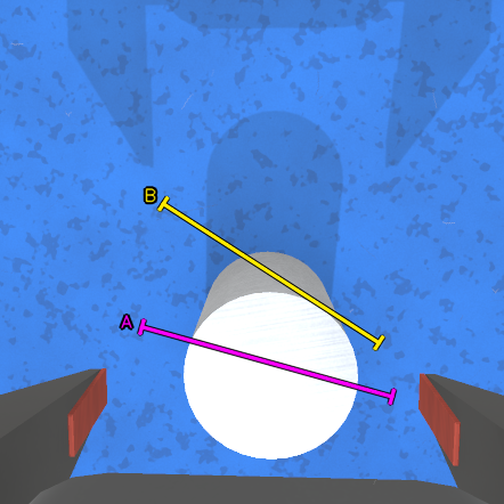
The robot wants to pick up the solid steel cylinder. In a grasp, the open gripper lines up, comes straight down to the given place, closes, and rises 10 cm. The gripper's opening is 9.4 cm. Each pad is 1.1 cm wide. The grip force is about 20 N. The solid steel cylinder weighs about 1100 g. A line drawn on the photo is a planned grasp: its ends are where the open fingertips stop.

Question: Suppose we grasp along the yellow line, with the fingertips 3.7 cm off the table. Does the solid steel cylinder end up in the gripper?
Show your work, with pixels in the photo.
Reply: Open fingertips: [163, 203] and [378, 342]
Way in: clear.
The fingers overlap it by 2.3 cm from their tips.
They meet a corner or a slope.
That's too steep for friction to hold.
Answer: No
